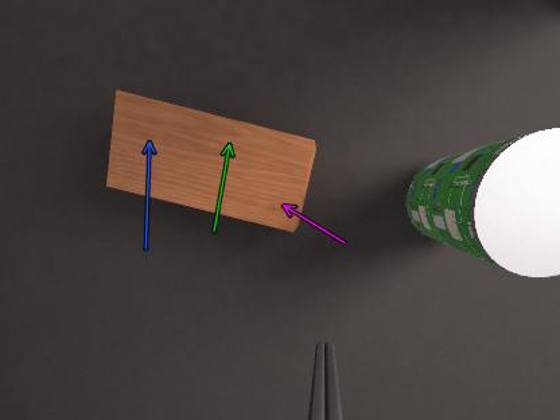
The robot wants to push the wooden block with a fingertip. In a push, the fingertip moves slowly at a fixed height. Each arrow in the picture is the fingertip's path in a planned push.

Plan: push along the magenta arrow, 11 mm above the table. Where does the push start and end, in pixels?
From (345, 243) to (283, 205)

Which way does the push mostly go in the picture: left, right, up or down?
left

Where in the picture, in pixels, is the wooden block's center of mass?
(219, 166)

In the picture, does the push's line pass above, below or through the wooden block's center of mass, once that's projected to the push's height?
Through it

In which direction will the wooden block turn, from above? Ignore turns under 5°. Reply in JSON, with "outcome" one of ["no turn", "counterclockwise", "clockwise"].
{"outcome": "no turn"}
